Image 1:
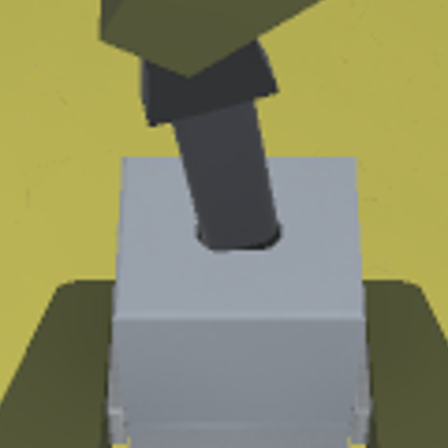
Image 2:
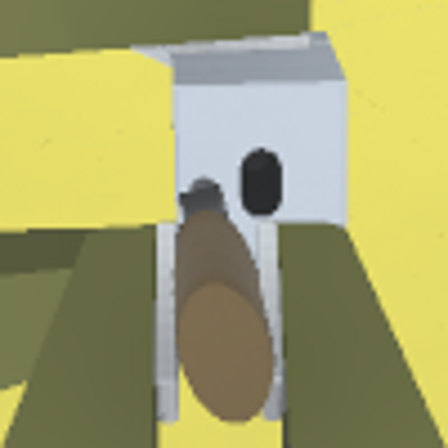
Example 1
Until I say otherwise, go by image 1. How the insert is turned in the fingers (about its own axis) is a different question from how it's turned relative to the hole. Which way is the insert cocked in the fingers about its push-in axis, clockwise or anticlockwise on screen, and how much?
anticlockwise, 12.9°
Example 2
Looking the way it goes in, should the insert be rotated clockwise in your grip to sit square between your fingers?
Yes
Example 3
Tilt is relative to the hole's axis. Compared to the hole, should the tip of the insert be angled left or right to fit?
Left.
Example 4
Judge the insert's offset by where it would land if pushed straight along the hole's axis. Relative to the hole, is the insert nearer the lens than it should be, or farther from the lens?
Nearer
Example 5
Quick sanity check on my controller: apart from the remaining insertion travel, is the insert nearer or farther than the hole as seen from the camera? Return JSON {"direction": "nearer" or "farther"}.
{"direction": "nearer"}
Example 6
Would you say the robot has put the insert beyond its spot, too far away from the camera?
No
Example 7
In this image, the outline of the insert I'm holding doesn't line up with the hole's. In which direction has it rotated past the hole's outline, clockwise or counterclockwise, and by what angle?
Counterclockwise, 12.8°.
